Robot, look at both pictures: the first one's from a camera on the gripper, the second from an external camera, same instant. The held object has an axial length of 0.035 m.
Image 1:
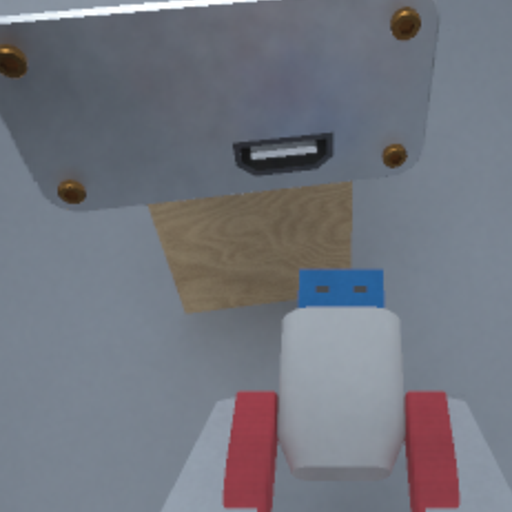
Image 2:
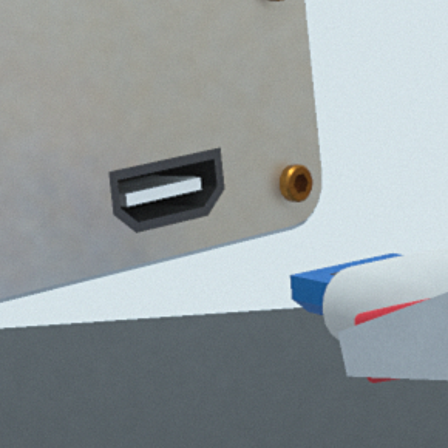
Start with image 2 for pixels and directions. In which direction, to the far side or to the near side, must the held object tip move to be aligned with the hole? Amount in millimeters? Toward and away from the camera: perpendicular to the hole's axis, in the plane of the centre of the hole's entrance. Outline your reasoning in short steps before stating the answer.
Image 2: leading end at (341, 283), hole at (168, 191)
Image 1: leading end at (341, 276), hole at (284, 155)
Let g be the gap along the axis, d the offset away from image 2's camera, and s the offset downward in image 2
s ≈ 8.9 mm
In image 2 it looks 19.4 mm out along the axis: 0.67 g + 0.74 d - 0.02 s = 19.4
In image 1 it looks 6.0 mm across the axis (right is positive): 0.96 d - 0.28 s = 6.0
Solving: g = 19.5 mm, d = 8.8 mm
Final answer: 8.8 mm to the near side

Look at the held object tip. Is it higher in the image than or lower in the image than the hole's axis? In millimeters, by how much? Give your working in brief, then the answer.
Leading end at (341, 283), hole at (168, 191)
Gap along the axis ≈ 19.3 mm
Pushed straight in, it lands at (221, 274)
Its miss has a component of 78.9 px toward the bottom of the picture
Scale that way ≈ 8.85 px/mm
Offset = 78.9 / 8.85 = 8.9 mm
Final answer: 8.9 mm lower

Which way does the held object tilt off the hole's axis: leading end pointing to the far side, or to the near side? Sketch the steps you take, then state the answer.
If it were straight, the held object would be seen about 45° from end-on
It's seen about 37° from end-on
Its rear end leans 45 - 37 = 8° to the near side, so its leading end points to the far side
Final answer: far side

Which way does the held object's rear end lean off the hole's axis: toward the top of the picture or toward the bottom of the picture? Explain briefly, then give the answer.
Leading end at (341, 283)
10 mm back along its center line: (397, 295)
If it were straight, that would be at (408, 288)
The difference has a component of 7.0 px toward the bottom of the picture
At about 9.38 px/mm, that's 7.0 / 9.38 = 0.7 mm
Its rear end leans asin(0.7 / 10) = 4° that way, so its leading end points toward the top of the picture
Final answer: down

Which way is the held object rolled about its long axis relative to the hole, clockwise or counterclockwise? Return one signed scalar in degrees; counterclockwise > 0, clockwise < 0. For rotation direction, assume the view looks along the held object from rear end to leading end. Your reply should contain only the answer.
0

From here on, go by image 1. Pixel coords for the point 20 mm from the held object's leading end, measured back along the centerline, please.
(341, 379)

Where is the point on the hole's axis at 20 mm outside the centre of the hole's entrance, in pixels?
(299, 240)

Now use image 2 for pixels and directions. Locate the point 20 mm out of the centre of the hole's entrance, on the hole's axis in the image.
(293, 197)

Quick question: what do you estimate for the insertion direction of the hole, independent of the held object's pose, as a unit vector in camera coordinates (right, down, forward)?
[-0.70, -0.04, 0.71]

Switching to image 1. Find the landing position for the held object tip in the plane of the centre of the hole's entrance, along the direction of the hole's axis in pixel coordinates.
(324, 198)
